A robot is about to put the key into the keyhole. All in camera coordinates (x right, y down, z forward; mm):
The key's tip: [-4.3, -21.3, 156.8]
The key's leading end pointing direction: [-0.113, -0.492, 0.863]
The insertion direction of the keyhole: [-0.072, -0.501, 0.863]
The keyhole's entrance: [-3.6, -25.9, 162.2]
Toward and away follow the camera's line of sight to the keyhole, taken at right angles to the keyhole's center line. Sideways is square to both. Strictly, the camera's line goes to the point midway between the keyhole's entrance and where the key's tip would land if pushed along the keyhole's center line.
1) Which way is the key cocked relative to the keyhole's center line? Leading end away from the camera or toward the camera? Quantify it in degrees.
0°
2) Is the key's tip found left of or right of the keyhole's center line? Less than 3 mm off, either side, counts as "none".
none
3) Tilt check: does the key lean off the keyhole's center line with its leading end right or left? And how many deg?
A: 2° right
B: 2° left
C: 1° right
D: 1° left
B
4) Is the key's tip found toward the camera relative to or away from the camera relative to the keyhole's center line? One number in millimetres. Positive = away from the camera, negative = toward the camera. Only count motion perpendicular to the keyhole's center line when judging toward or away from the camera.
1.2
